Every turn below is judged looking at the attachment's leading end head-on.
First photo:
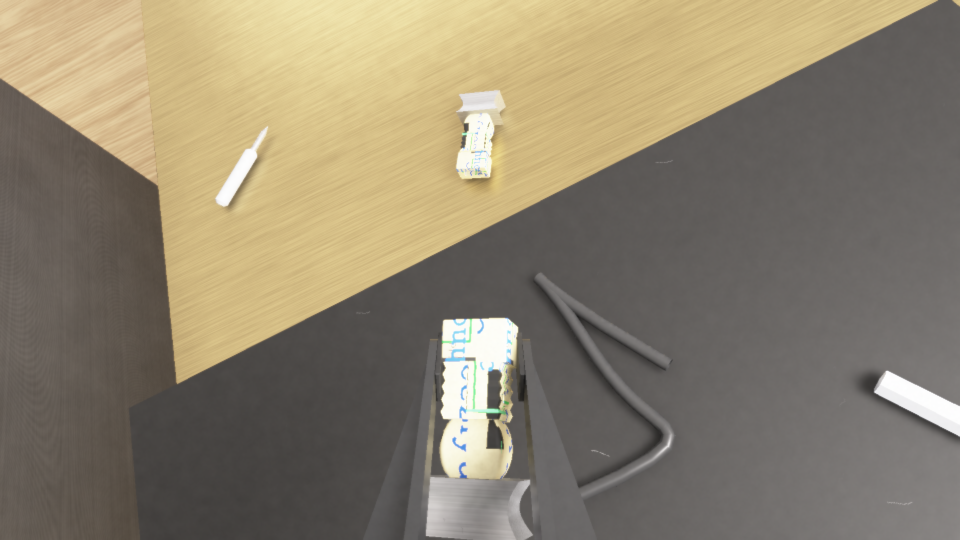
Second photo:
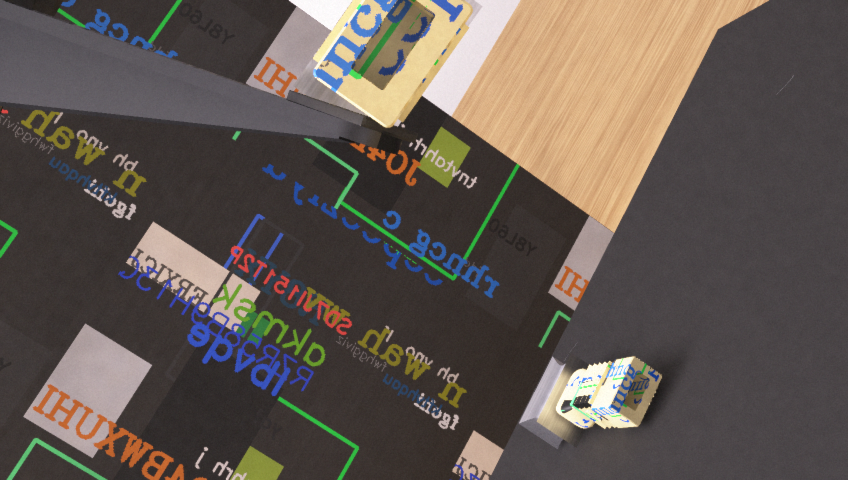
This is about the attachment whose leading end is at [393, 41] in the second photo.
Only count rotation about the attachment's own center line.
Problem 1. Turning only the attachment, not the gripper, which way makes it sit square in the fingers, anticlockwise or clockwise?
anticlockwise
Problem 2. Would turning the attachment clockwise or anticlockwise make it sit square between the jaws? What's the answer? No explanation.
anticlockwise
